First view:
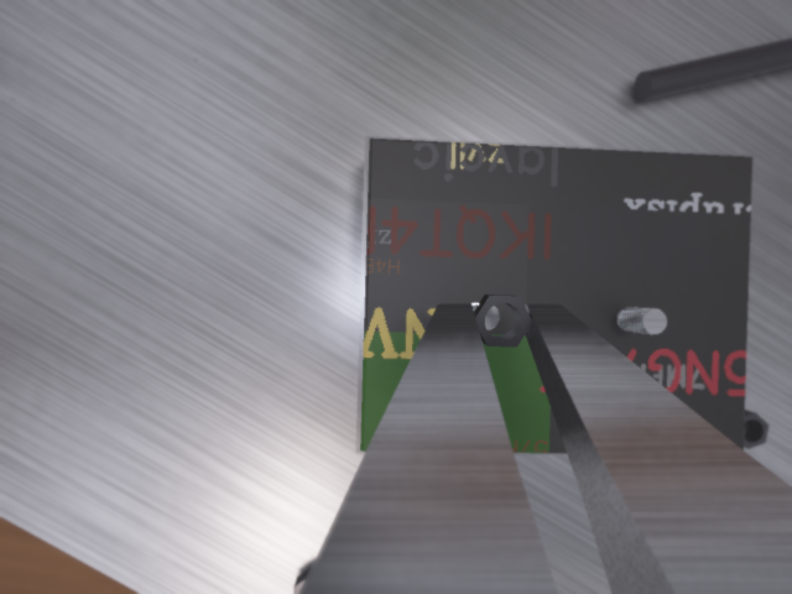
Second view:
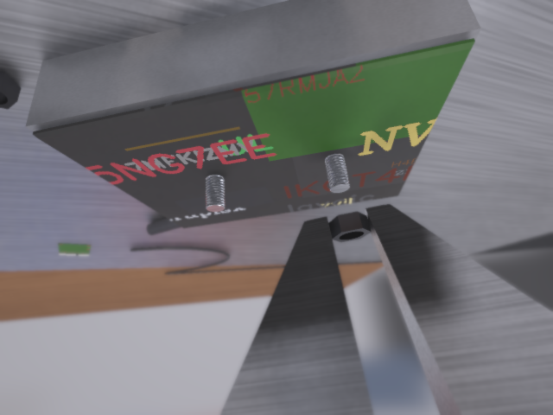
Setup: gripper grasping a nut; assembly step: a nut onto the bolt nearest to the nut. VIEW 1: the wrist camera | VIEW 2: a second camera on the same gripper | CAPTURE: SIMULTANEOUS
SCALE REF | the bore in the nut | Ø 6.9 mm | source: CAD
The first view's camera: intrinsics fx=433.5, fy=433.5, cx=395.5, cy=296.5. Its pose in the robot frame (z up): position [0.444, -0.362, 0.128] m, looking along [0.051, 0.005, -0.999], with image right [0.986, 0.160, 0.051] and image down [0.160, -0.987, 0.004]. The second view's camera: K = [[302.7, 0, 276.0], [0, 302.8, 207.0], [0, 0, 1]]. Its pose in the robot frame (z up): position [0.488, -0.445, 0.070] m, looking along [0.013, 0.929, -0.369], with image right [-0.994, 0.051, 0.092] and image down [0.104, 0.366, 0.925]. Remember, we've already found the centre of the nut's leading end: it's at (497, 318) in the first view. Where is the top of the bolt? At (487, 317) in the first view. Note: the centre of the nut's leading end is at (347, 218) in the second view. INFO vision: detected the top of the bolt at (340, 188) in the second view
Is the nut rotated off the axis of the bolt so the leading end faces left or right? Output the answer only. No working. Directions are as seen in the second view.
Left
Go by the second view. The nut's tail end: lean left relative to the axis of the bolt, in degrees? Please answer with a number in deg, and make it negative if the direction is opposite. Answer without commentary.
-3
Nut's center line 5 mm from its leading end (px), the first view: (503, 321)
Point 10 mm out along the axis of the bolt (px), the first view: (500, 319)
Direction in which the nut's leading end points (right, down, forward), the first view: [0.00, -0.04, 1.00]
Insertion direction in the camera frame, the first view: [-0.05, 0.00, 1.00]
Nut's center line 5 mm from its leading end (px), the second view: (351, 235)
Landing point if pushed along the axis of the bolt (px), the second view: (341, 188)
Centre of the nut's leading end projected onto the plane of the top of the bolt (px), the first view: (485, 316)
